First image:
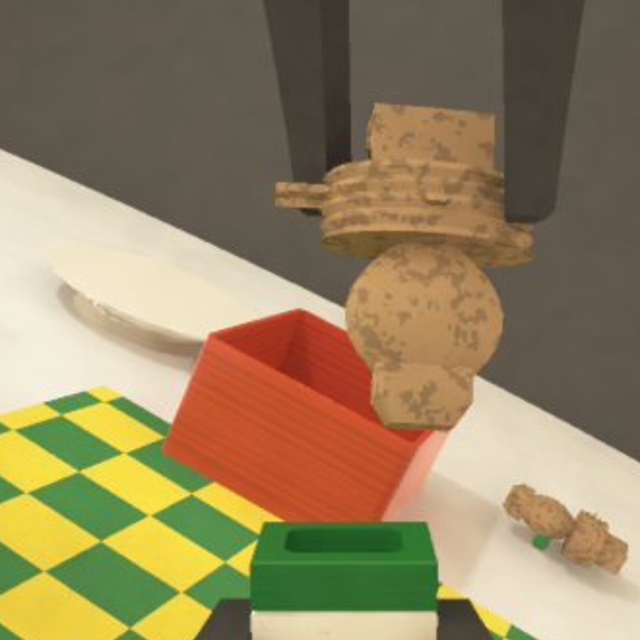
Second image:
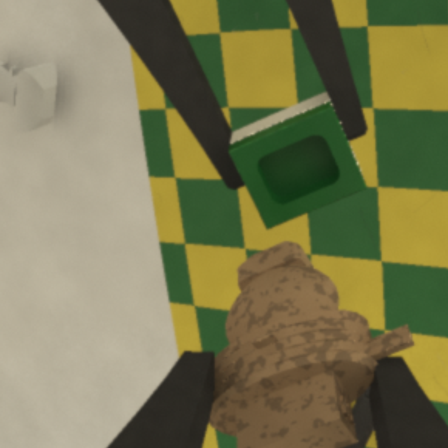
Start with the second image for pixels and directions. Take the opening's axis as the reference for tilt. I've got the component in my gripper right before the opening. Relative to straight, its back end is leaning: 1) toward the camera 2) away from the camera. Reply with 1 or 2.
2
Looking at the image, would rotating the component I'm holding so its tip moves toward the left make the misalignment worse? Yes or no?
Yes
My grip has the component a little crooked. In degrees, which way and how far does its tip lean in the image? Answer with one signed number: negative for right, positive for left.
4°
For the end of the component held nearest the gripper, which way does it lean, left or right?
right
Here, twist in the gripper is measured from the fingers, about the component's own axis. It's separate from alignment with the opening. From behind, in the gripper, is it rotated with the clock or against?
against
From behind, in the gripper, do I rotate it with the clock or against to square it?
with
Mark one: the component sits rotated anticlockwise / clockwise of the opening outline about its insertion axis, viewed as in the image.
anticlockwise
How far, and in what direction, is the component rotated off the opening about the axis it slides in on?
3 degrees counterclockwise
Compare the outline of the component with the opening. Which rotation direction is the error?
Counterclockwise
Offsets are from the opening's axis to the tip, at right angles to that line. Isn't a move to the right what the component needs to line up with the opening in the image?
Yes
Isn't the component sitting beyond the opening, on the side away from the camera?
Yes
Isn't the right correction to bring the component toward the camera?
Yes
